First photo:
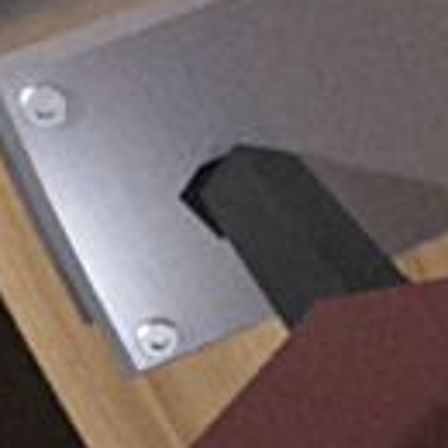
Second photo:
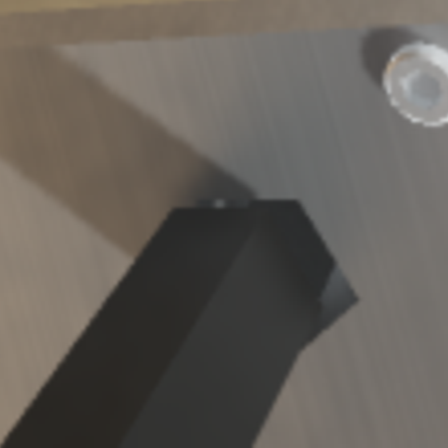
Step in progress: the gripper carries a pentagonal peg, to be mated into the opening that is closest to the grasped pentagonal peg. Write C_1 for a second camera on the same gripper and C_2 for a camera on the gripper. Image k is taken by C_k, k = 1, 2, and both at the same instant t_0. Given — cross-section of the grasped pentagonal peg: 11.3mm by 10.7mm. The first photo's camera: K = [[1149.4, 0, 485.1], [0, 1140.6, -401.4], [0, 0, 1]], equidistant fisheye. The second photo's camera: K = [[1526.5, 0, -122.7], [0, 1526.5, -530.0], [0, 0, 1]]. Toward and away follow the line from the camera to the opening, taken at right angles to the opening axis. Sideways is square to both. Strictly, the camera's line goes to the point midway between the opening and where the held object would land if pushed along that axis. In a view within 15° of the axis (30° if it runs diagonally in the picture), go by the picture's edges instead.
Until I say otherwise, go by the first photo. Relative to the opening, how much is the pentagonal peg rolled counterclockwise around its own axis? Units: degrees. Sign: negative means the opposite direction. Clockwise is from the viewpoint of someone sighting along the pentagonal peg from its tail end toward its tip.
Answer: 0

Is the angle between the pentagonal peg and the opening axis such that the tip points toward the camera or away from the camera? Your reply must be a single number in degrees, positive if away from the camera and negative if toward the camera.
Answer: -2

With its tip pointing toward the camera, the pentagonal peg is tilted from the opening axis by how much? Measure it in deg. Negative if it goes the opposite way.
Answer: +2
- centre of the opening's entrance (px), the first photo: [235, 190]
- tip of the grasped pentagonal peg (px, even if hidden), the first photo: [252, 185]
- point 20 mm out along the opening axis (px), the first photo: [294, 271]
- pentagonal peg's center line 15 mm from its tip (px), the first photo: [299, 248]
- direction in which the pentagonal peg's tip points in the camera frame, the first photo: [-0.47, 0.04, 0.88]
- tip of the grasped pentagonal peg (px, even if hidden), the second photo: [240, 271]
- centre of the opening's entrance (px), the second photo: [267, 269]
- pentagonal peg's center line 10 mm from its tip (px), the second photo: [190, 353]
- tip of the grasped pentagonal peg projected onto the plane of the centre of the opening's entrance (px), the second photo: [241, 268]
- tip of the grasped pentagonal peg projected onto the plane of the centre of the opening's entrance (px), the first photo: [251, 183]

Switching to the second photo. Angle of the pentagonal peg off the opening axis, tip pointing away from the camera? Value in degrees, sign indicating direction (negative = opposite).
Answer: +2
